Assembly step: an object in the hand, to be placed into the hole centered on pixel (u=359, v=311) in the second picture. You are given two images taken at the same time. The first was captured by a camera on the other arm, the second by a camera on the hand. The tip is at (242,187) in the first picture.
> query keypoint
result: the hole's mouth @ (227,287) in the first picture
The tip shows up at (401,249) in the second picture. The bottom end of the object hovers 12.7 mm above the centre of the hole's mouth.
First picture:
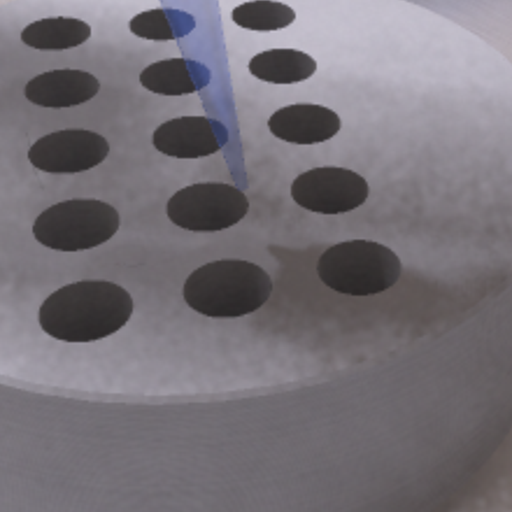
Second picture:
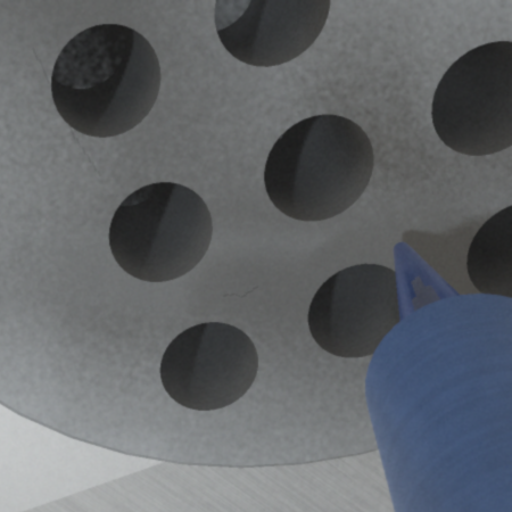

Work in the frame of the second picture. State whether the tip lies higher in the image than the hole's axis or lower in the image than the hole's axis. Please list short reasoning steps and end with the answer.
Tip at (401,249), hole at (359,311)
Gap along the axis ≈ 12.7 mm
Pushed straight in, it lands at (373,225)
Its miss has a component of 88.0 px toward the top of the picture
Scale that way ≈ 6.19 px/mm
Offset = 88.0 / 6.19 = 14.2 mm
Answer: Higher

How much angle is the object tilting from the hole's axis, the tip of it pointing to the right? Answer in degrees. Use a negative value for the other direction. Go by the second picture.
12
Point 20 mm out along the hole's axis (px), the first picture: (223,202)
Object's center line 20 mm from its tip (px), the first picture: (217,98)
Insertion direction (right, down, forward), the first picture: [-0.09, 0.82, 0.57]
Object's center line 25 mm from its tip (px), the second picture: (428,306)
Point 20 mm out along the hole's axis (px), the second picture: (402,359)
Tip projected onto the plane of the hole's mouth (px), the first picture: (244,239)
